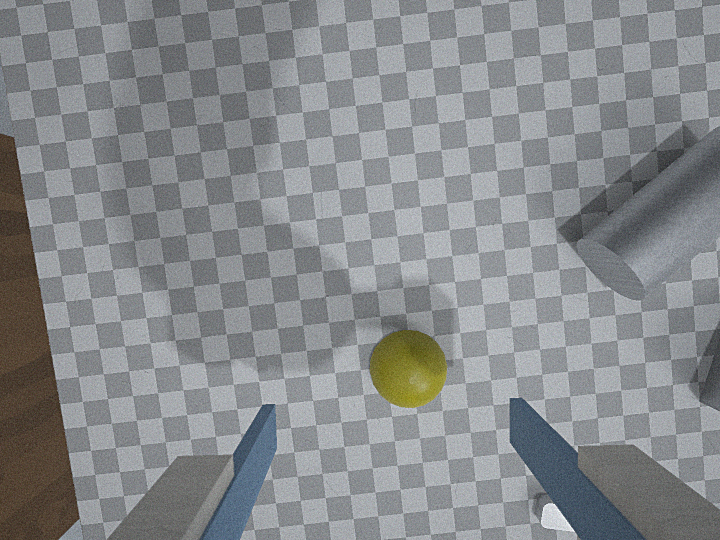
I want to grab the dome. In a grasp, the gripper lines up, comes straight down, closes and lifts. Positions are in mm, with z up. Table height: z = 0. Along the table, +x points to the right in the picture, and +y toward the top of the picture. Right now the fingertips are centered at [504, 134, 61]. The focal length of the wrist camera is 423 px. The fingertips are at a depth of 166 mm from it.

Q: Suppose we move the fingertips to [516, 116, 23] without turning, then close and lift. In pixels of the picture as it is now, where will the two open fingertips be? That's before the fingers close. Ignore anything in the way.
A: [317, 426] and [504, 421]

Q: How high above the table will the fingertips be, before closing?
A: 23 mm

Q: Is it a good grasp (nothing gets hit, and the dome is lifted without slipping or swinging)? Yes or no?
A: No
